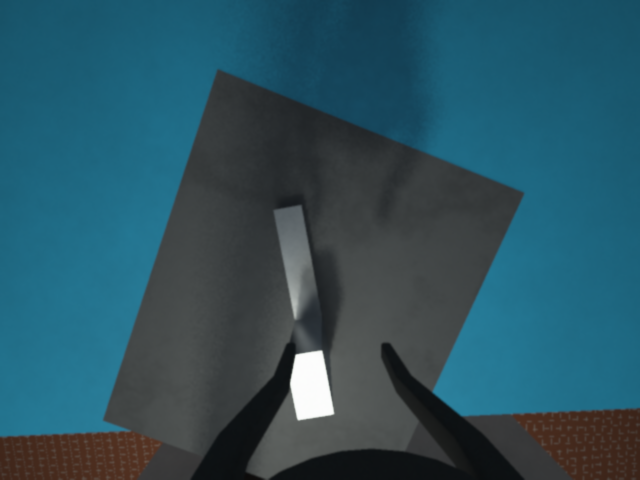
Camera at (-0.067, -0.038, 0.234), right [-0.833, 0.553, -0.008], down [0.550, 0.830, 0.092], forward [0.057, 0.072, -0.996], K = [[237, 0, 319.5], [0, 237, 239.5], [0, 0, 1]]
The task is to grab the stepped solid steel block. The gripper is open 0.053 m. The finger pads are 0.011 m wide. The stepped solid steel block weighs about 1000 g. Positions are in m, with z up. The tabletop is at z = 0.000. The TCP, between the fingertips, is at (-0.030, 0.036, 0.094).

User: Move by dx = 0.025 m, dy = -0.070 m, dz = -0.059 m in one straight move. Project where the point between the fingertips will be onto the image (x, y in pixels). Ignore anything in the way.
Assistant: (264, 262)

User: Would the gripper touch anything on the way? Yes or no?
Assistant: No

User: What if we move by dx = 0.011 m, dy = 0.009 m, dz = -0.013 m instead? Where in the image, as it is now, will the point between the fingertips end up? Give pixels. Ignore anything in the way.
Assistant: (330, 359)

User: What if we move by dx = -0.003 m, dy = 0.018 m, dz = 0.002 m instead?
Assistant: (359, 373)

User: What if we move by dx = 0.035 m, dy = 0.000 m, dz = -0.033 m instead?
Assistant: (297, 350)

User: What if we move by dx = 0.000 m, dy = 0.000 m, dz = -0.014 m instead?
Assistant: (337, 339)

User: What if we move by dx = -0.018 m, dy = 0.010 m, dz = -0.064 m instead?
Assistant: (355, 309)

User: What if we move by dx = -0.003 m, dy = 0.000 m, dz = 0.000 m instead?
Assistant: (343, 348)

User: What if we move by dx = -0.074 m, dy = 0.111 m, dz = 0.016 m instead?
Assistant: (555, 454)

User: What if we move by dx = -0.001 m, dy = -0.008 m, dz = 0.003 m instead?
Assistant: (332, 342)
